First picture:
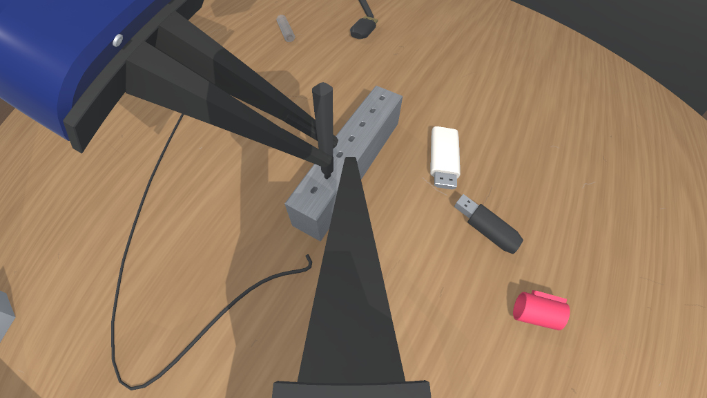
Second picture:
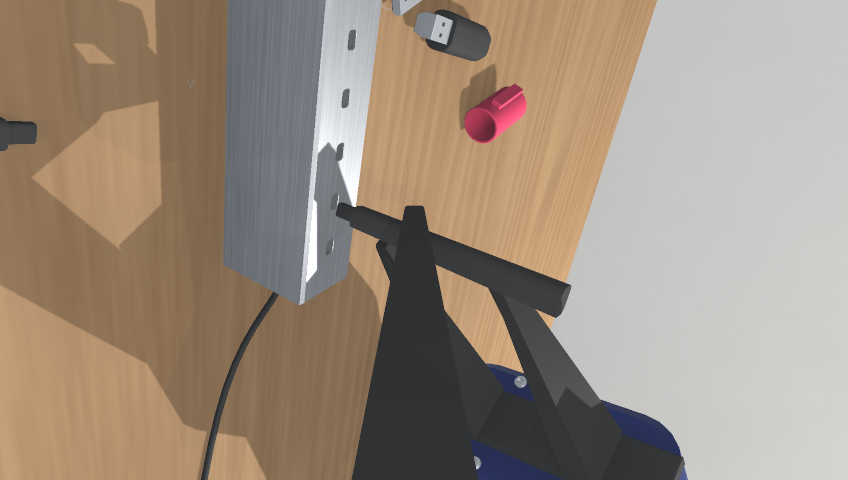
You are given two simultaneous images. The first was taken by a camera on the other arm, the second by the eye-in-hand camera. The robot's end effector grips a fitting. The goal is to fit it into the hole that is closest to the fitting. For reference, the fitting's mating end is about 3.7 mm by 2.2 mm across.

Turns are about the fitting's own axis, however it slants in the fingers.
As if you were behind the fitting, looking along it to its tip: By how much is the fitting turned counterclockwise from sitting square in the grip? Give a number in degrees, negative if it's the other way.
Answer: -29.7
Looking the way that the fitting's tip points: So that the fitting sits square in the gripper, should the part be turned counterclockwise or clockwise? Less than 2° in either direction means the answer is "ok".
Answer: counterclockwise
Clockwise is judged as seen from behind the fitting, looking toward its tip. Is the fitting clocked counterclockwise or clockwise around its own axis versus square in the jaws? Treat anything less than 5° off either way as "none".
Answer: clockwise
